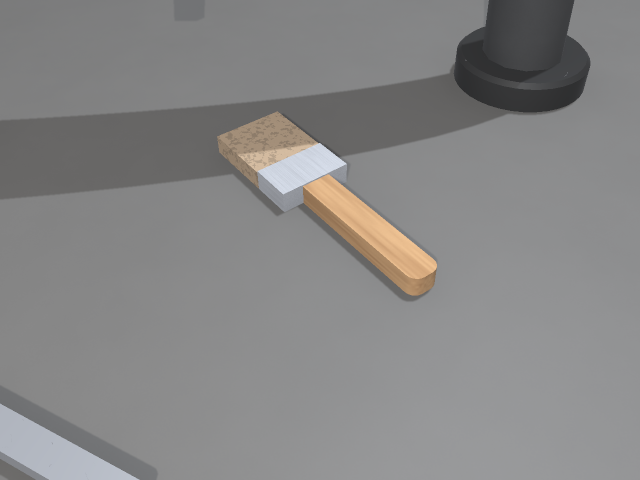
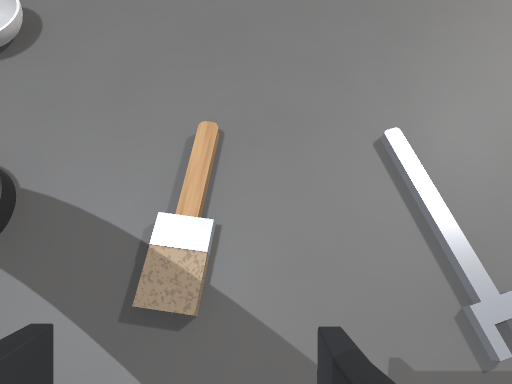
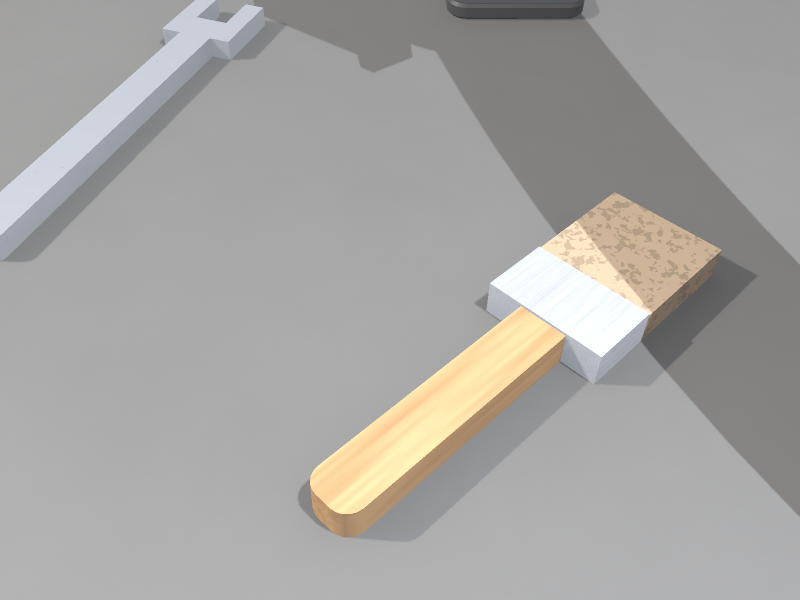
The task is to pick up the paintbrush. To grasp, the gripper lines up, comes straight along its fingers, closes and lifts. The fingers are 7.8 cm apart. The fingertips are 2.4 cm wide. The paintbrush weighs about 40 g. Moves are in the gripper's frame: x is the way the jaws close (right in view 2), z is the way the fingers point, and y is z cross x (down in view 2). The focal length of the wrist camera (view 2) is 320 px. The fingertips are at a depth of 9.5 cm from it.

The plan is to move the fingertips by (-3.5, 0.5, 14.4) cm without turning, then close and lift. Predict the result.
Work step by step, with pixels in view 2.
Open fingertips: (127, 264) and (232, 265)
Their height above the table: 1.0 cm
Way in: clear.
The fingers overlap it by 0.8 cm from their tips.
Width at the pads: 4.5 cm
Once gripped, the pads press on it about 10° from head-on.
Weight: about 40 g
Center of mass: (186, 223)
The pads can hold that.
Answer: It's held firmly, and lifts cleanly.

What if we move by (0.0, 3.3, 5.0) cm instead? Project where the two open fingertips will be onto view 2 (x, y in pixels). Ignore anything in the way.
(123, 376) and (294, 377)

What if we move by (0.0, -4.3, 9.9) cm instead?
(157, 203) and (286, 205)

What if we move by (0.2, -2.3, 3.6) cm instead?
(115, 259) and (306, 261)

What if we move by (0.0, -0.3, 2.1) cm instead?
(90, 323) and (306, 325)

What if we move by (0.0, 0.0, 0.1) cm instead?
(55, 361) and (316, 364)
